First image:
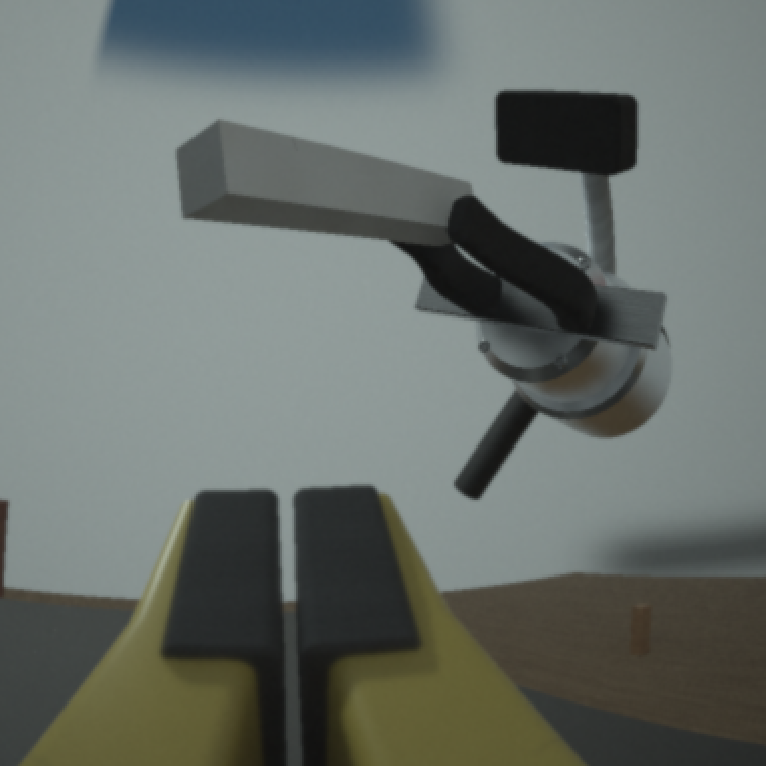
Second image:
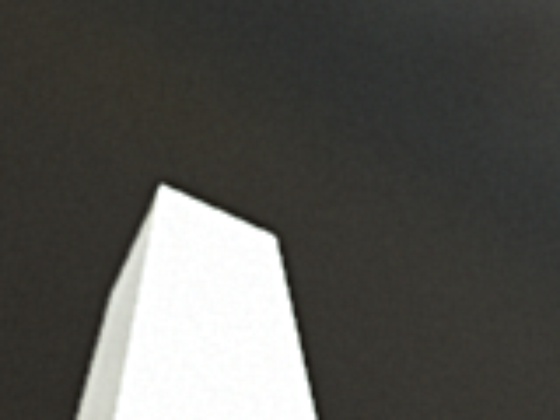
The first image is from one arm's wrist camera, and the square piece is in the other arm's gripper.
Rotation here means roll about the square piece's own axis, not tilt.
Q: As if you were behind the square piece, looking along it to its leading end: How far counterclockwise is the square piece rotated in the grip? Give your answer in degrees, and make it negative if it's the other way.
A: -19
